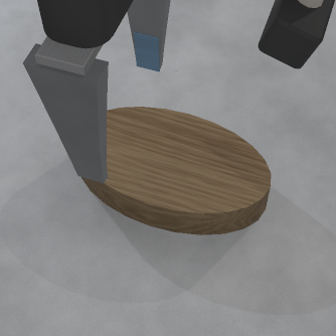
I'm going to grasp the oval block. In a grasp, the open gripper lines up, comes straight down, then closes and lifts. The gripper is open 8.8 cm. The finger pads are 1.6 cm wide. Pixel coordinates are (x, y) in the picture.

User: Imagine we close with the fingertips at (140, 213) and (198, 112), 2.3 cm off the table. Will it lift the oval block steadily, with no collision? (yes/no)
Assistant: yes
